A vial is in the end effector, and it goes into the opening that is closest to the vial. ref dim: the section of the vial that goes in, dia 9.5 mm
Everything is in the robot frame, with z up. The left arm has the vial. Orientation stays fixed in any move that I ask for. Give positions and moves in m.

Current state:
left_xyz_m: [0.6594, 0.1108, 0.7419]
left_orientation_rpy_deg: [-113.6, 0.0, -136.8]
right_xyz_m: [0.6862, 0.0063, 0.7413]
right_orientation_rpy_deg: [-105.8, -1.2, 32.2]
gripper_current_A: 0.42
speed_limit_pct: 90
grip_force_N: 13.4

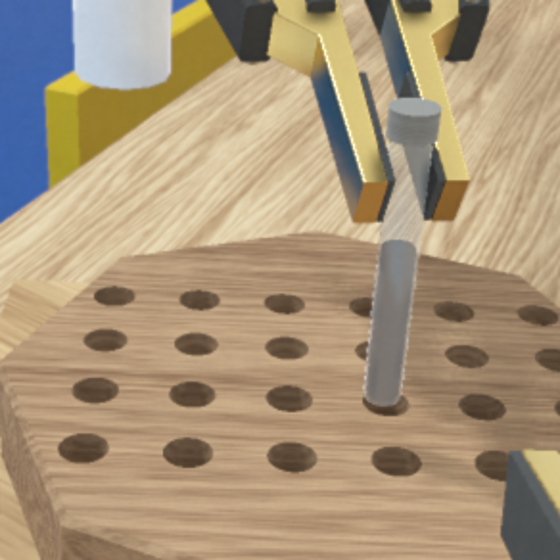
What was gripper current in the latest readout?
0.42 A
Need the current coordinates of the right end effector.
[0.6862, 0.0063, 0.7413]
